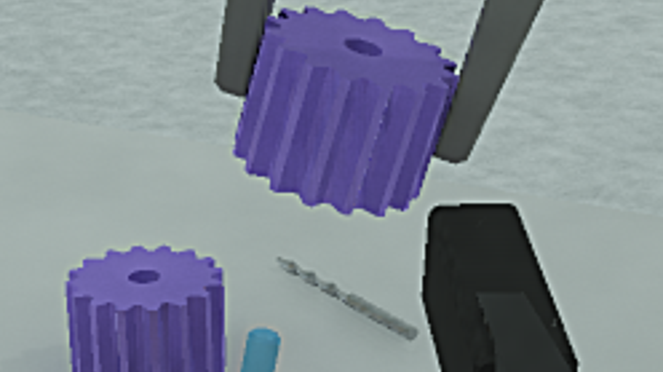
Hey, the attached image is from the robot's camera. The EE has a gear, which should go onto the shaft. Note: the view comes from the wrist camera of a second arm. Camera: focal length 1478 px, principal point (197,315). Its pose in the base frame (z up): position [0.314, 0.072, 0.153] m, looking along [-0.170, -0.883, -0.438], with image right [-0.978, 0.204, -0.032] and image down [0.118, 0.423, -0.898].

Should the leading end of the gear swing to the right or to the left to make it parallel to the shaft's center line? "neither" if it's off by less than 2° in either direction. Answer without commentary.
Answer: Right
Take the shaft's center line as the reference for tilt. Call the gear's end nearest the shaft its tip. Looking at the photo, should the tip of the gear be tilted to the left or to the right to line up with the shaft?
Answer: To the right.
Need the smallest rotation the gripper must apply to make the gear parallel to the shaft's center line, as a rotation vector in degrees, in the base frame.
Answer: [8, 2, 2]
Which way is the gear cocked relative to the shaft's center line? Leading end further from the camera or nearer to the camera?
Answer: Further
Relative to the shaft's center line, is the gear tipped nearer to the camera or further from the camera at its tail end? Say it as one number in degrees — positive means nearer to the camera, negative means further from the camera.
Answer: +7
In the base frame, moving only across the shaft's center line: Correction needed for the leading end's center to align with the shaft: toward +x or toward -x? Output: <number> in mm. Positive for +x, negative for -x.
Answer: +13.4
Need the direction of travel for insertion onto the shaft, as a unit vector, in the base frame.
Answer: [0.20, 0.00, -0.98]
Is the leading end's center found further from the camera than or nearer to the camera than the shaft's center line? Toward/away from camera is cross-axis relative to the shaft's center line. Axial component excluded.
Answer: Further
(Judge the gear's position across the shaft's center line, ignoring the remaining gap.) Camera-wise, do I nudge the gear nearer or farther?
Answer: nearer
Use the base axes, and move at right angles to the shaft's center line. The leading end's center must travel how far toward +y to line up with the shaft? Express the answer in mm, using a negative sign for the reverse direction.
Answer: +25.2
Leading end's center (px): (325,168)
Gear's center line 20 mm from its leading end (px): (357,63)
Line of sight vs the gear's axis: 66°
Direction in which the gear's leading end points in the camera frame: [-0.23, 0.83, 0.51]
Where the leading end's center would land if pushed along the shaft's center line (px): (303,277)
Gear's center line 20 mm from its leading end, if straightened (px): (348,56)
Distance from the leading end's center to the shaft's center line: 28.6 mm
